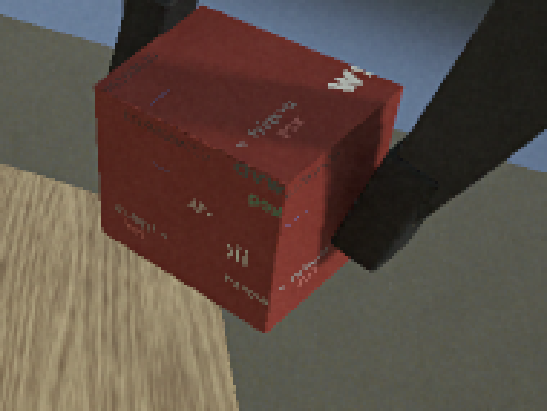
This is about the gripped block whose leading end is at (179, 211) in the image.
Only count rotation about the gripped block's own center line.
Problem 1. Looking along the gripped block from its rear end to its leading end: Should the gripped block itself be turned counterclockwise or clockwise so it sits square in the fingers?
Counterclockwise
